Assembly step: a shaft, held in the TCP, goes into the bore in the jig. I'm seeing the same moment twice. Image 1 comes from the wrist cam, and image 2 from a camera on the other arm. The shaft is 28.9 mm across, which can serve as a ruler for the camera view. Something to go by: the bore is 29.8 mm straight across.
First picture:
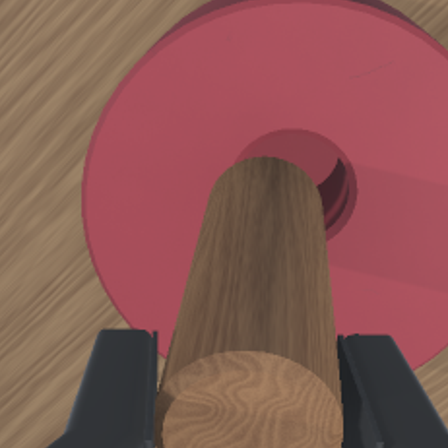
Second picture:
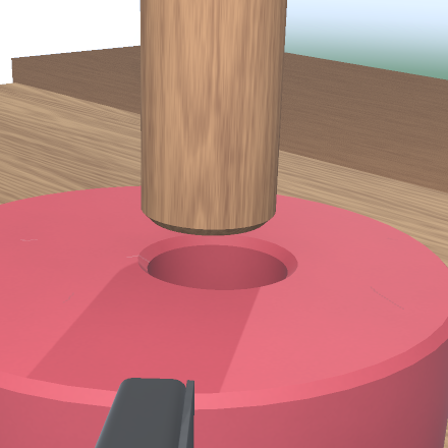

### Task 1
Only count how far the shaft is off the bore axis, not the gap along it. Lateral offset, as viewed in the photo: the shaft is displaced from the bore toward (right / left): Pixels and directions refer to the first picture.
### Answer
Left

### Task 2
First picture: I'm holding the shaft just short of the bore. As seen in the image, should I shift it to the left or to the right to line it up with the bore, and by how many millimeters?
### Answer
To the right, 7 mm

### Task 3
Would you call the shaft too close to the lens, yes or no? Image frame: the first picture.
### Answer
No

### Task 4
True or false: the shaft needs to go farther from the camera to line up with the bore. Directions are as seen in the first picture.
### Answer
False
